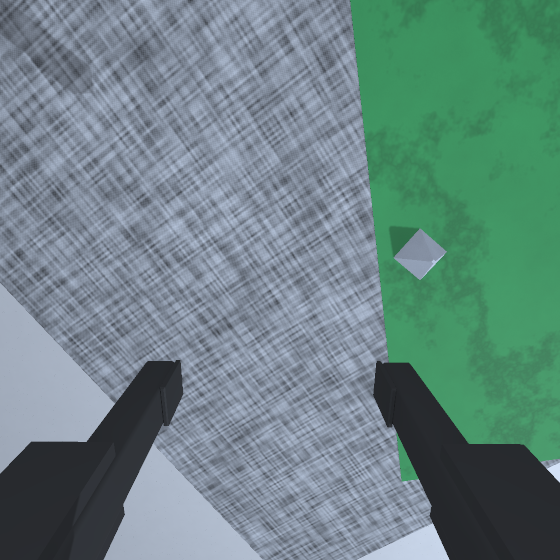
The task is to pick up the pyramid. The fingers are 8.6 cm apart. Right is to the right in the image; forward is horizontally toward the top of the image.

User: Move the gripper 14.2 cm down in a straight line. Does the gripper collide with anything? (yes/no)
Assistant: no
